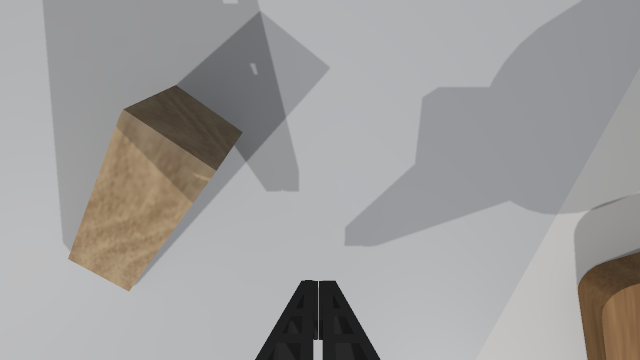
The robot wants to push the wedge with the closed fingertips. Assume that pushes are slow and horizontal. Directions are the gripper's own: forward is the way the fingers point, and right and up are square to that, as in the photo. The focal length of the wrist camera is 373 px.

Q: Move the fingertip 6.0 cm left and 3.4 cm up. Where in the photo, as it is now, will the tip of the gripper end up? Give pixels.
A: (122, 199)

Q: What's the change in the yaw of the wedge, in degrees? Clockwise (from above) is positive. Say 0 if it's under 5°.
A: 37

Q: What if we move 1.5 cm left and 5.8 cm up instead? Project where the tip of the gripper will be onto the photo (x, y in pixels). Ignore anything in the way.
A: (266, 124)

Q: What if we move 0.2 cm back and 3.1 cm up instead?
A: (318, 214)

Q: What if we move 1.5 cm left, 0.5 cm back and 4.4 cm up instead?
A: (265, 177)

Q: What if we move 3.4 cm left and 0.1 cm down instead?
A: (217, 290)

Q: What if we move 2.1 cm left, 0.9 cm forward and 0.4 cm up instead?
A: (260, 265)
